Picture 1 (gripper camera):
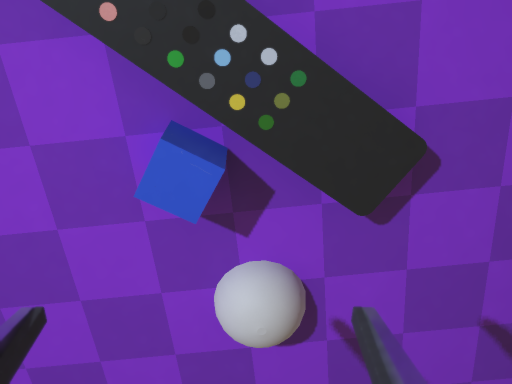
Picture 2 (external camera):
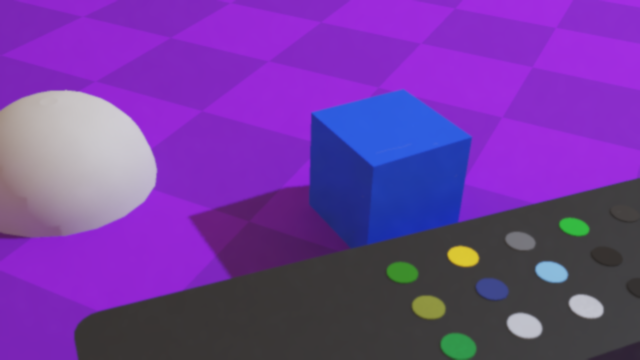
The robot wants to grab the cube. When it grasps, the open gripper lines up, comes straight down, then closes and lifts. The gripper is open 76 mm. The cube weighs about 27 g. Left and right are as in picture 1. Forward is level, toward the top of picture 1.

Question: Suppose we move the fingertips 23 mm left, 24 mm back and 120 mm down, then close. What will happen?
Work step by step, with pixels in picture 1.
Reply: Open fingertips: (107, 197) and (252, 198)
Their height above the table: 6 mm
Way in: clear.
The fingers overlap it by 26 mm from their tips.
They meet a corner or a slope.
That's too steep for friction to hold.
Answer: It slips out as the fingers close.
